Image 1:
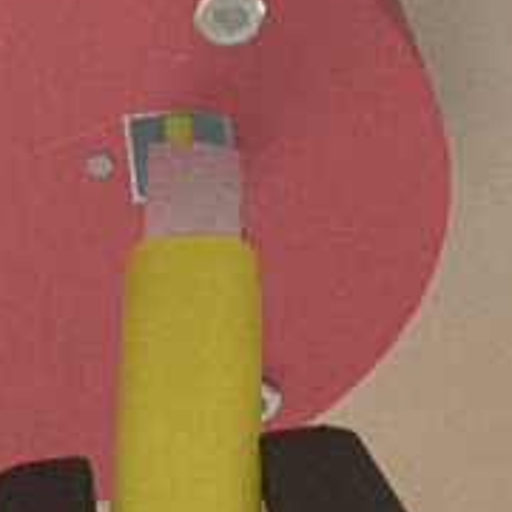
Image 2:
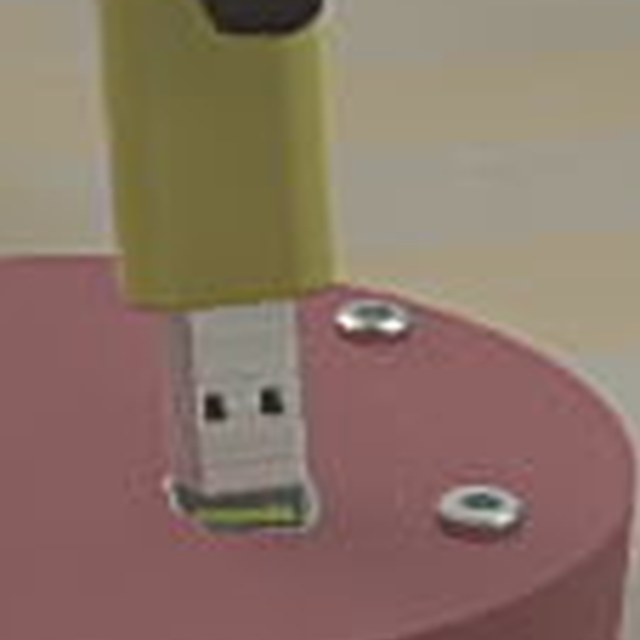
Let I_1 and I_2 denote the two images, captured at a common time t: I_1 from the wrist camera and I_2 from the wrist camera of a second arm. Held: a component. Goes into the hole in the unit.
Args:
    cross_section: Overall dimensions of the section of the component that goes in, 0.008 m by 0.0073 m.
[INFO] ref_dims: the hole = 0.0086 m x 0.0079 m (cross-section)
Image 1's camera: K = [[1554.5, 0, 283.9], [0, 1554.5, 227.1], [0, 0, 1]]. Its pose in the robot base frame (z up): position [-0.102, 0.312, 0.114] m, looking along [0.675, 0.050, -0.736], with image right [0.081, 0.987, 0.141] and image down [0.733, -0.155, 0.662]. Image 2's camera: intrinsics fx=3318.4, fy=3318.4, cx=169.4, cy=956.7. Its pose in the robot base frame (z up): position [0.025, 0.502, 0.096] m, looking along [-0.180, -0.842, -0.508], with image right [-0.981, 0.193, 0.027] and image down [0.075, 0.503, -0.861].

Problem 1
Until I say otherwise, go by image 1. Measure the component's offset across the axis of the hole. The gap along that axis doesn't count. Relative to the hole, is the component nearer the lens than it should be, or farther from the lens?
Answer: Farther
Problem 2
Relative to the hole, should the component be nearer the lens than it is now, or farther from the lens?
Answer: Nearer
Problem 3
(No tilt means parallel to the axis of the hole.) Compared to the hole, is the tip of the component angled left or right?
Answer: Right.
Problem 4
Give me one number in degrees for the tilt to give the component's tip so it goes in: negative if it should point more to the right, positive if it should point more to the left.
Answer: +7°
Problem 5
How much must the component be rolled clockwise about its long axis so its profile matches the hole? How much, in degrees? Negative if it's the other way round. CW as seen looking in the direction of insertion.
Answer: 0
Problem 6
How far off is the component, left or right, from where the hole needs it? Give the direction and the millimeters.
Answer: 1.1 mm right
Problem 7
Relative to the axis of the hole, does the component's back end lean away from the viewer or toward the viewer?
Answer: away
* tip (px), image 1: x=197, y=174
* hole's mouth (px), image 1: x=180, y=153
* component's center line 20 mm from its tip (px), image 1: x=192, y=366
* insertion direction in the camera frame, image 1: [-0.14, -0.66, 0.74]
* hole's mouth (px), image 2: x=245, y=504
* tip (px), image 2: x=240, y=479
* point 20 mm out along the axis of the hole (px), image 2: x=258, y=196
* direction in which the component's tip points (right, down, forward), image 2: [0.08, 0.91, 0.41]
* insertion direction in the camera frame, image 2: [-0.03, 0.86, 0.51]
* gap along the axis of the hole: 2.2 mm
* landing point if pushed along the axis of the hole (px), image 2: x=239, y=511
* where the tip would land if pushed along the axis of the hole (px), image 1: x=194, y=157
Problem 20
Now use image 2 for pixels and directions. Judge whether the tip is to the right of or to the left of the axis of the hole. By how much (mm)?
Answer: 0.4 mm left
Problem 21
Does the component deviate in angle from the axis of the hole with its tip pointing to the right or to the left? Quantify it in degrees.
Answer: 6 deg right
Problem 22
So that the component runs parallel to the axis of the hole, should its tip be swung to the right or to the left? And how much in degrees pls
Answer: 6 deg left
